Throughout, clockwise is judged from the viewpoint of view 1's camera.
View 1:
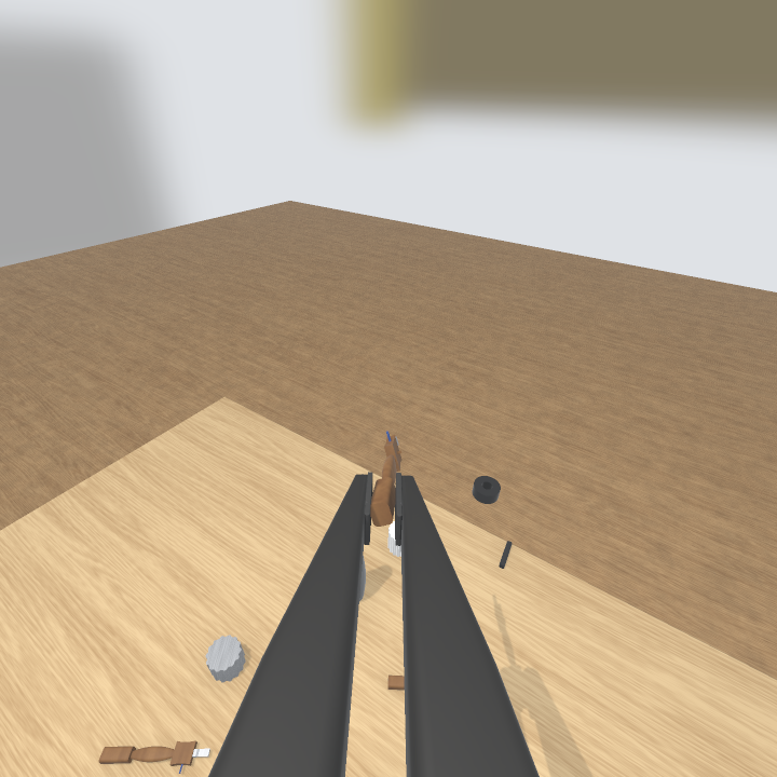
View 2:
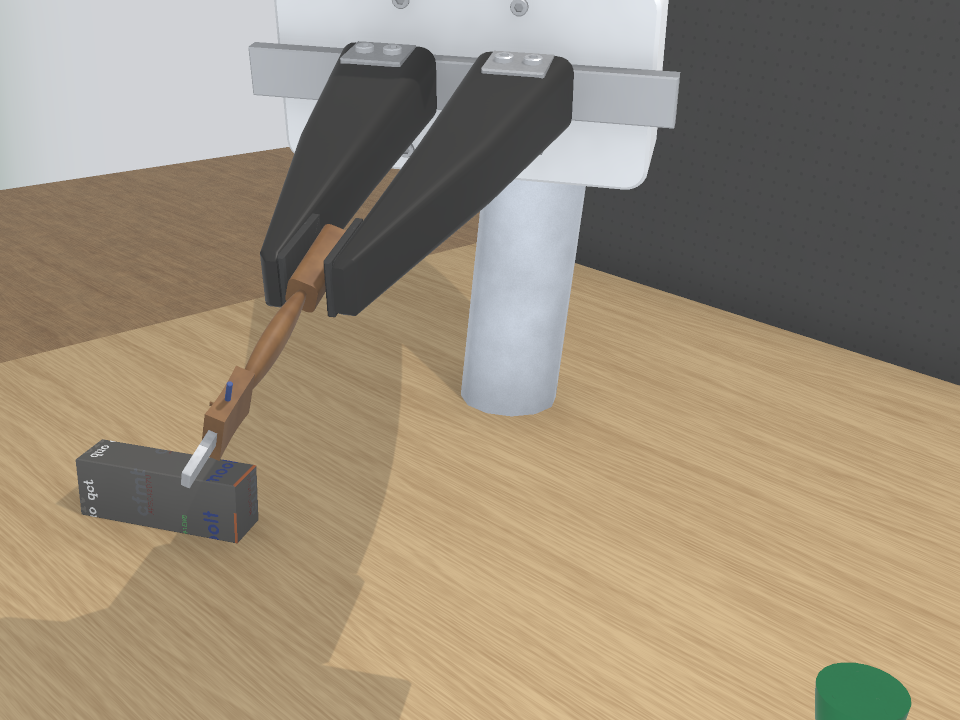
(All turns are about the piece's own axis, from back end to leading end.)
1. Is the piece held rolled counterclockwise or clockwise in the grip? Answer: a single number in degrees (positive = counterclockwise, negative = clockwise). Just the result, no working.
18
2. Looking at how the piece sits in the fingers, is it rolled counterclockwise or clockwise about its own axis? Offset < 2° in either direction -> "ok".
Counterclockwise
